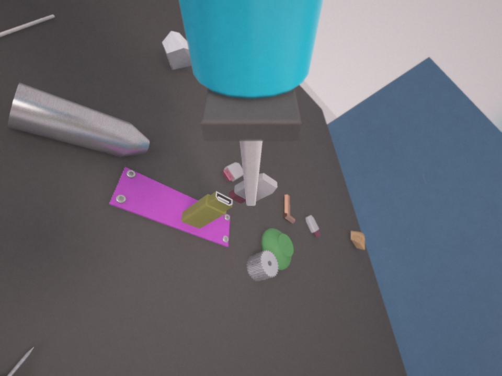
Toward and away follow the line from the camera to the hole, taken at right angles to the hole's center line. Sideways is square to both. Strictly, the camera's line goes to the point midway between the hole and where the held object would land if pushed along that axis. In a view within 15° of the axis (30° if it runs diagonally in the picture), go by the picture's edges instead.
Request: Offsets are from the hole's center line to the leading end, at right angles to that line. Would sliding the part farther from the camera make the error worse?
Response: No

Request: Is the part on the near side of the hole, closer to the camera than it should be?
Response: Yes

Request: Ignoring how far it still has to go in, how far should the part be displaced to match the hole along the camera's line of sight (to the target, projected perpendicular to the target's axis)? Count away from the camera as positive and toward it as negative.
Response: +4.6 mm

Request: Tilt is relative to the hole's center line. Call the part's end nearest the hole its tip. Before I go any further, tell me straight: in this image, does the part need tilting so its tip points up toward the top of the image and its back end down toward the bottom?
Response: No

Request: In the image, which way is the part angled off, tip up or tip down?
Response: Tip up

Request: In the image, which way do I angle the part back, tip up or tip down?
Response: Tip down

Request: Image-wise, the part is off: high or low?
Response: Low

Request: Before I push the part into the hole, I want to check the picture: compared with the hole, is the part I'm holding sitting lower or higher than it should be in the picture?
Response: lower
